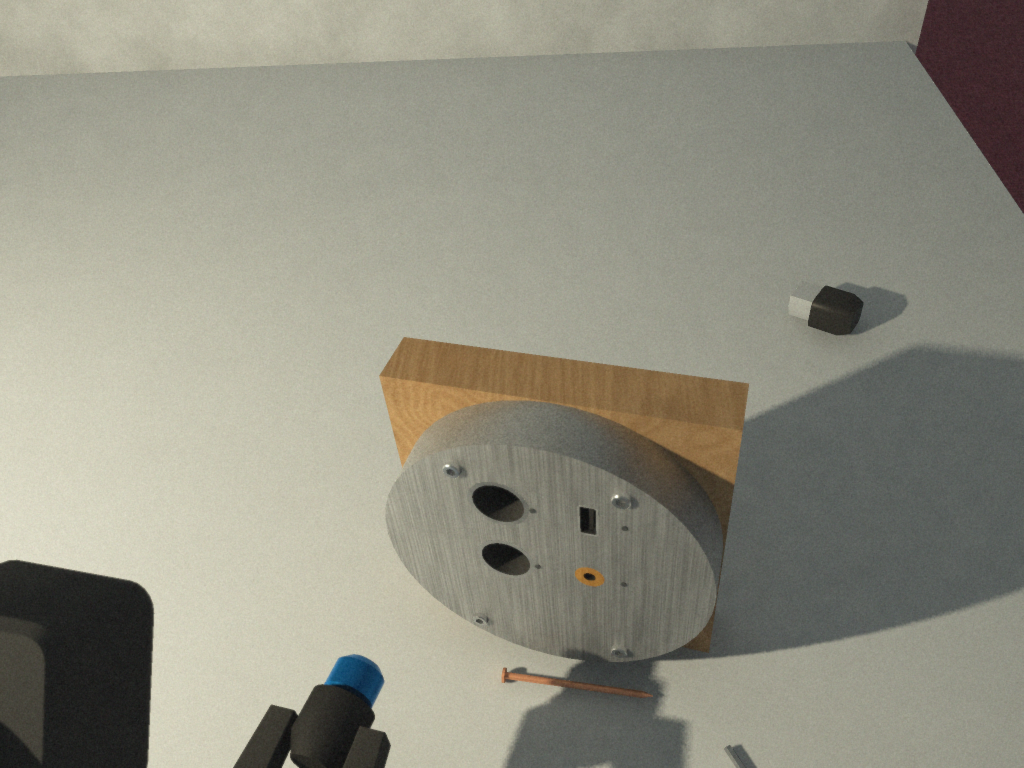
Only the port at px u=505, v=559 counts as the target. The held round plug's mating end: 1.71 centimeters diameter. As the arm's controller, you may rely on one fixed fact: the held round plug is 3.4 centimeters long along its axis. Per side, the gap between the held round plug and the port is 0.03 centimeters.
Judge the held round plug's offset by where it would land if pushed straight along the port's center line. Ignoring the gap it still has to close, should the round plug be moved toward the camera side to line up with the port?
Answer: Yes
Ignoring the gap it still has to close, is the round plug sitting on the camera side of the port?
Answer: No
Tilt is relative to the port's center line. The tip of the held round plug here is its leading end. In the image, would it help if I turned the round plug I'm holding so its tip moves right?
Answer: No
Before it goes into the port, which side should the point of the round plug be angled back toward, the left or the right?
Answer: It should be angled back toward the left.
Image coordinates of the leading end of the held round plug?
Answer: (364, 665)
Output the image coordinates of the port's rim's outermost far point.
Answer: (499, 571)
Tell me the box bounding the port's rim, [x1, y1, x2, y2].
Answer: [481, 543, 530, 575]
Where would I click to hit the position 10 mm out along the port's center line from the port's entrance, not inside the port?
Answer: (496, 583)
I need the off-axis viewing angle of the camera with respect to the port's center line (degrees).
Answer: 57
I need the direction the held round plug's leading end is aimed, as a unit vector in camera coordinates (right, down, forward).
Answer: [0.33, -0.64, 0.70]
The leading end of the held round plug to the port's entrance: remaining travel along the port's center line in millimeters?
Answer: 44.6 mm
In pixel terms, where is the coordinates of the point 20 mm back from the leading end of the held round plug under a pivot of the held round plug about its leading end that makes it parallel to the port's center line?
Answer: (336, 722)
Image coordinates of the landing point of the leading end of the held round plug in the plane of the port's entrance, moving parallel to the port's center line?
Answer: (415, 556)
